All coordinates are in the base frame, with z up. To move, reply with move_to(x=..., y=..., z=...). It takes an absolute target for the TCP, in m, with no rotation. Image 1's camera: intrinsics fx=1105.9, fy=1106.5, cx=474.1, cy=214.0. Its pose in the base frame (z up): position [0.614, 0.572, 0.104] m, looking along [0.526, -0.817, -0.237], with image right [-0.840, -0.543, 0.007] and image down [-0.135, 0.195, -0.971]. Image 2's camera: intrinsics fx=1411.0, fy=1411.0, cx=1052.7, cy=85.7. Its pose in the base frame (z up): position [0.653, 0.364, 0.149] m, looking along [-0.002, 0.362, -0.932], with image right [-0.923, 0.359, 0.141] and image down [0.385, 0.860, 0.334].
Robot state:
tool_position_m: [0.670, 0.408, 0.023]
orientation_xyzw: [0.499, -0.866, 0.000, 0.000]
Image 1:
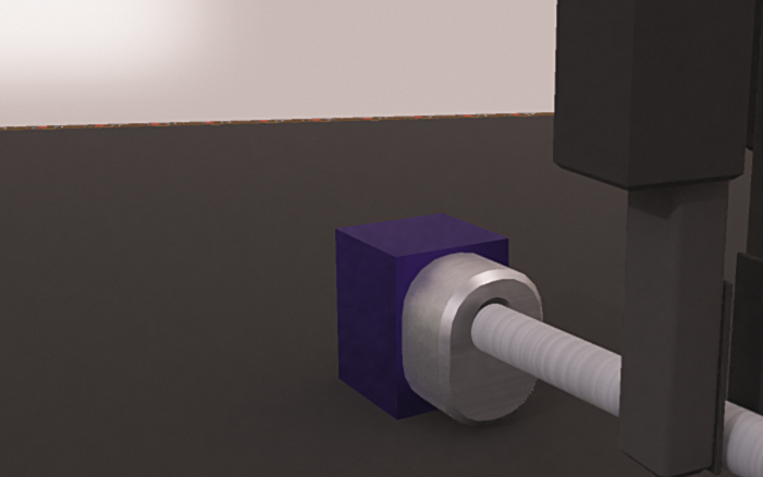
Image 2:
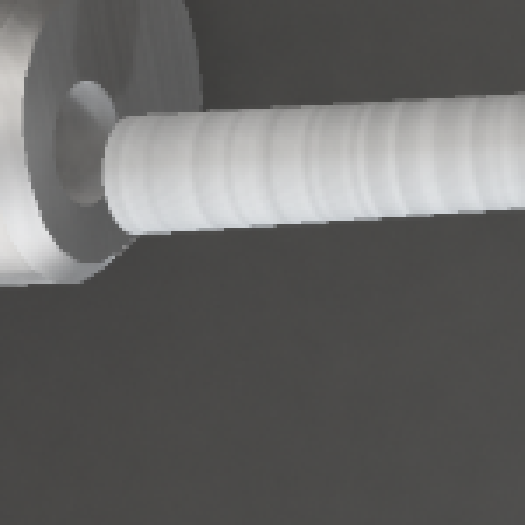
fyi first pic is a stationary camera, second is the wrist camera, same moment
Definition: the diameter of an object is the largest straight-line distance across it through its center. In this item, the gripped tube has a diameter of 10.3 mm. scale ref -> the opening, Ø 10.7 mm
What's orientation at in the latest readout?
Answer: [0.499, -0.866, 0.000, 0.000]
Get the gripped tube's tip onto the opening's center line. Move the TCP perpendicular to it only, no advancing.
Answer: move_to(x=0.669, y=0.405, z=0.023)
